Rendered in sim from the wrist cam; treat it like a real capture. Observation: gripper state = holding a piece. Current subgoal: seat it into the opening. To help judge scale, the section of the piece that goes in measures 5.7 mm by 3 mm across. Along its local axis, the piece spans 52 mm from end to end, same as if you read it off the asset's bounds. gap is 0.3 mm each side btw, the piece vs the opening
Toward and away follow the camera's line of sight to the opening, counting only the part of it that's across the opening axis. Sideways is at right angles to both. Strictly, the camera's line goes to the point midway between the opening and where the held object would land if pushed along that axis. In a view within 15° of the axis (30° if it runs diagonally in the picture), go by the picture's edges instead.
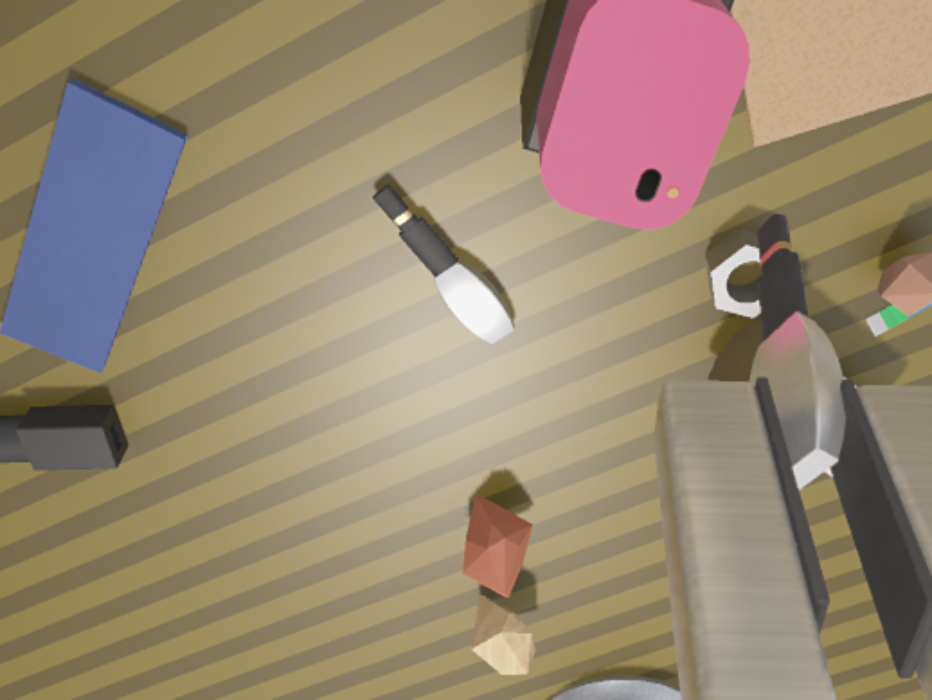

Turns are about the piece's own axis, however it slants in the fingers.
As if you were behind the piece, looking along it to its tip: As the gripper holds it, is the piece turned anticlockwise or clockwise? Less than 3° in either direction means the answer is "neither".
clockwise
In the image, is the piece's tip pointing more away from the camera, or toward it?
away
